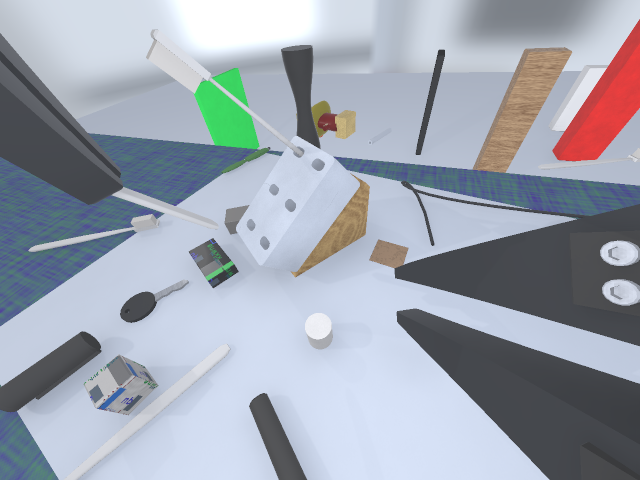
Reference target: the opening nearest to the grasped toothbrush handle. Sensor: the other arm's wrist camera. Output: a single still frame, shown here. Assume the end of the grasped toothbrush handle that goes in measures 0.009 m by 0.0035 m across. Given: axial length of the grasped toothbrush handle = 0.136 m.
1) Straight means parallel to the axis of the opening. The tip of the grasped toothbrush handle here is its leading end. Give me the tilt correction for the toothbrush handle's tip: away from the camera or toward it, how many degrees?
Away from the camera, 4°
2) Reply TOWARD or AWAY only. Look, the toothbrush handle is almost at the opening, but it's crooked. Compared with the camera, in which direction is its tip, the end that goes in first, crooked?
TOWARD
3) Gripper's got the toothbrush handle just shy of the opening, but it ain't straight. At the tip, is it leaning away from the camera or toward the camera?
Toward
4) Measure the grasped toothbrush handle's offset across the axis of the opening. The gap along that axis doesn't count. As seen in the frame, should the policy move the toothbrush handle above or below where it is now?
Below
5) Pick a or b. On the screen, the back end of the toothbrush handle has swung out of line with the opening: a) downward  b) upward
b
